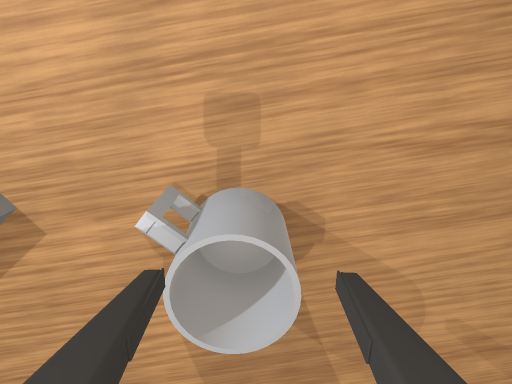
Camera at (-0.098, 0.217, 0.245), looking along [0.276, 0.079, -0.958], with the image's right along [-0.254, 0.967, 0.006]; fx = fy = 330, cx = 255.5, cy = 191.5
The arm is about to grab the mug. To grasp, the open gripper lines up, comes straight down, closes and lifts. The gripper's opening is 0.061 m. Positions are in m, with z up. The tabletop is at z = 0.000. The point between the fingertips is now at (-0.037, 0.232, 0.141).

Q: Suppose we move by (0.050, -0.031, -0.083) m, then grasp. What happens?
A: It's held firmly, and lifts cleanly.

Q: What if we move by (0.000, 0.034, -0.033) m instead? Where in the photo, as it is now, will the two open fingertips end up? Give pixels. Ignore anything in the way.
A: (256, 255) and (388, 256)

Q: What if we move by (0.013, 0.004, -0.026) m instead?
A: (182, 273) and (320, 275)

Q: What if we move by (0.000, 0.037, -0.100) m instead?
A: (260, 208) and (353, 209)

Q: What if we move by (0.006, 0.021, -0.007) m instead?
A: (220, 291) and (378, 293)

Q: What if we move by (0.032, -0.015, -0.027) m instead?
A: (136, 298) and (269, 300)

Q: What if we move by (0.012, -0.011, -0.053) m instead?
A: (166, 238) and (284, 240)

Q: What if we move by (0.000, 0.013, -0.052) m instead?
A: (215, 228) and (335, 230)
